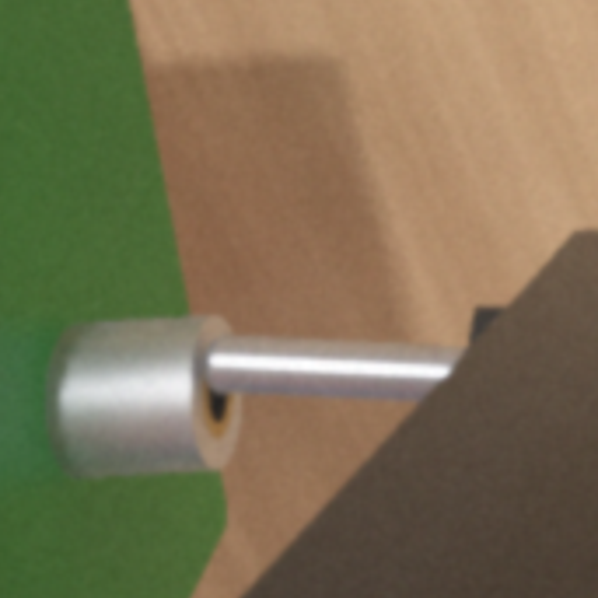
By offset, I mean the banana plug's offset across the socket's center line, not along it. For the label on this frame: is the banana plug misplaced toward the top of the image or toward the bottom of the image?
Top
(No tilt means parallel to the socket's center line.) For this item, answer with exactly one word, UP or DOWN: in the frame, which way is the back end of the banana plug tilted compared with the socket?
DOWN
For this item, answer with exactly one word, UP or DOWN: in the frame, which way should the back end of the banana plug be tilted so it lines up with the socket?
UP
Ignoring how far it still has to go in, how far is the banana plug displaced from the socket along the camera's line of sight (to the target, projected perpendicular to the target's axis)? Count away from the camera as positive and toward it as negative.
-2.2 mm
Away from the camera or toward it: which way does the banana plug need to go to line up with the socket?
away
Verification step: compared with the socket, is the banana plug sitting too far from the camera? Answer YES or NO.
NO
